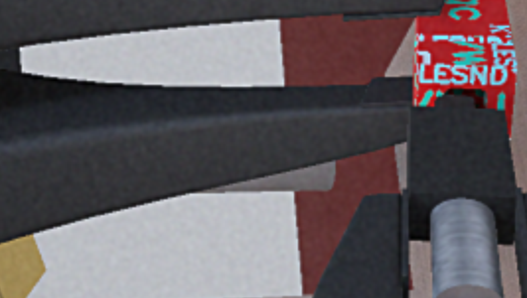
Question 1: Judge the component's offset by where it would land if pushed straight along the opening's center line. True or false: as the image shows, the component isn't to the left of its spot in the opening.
False
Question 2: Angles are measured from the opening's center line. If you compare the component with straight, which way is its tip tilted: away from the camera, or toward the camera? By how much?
Away from the camera, 2 degrees
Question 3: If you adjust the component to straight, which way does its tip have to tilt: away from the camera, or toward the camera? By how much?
Toward the camera, 2 degrees
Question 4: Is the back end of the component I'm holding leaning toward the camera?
Yes.
